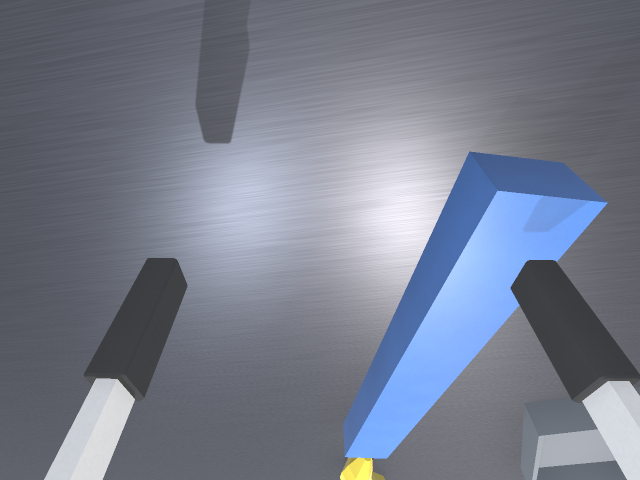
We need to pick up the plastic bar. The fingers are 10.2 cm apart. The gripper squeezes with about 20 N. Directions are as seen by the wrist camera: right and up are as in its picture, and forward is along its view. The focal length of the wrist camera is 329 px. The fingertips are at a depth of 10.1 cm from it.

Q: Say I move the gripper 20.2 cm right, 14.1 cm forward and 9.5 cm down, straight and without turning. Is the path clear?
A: No

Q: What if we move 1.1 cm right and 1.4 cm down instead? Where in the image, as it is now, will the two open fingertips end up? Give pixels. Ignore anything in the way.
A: [220, 318] and [554, 320]

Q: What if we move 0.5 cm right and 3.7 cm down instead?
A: [199, 393] and [532, 395]
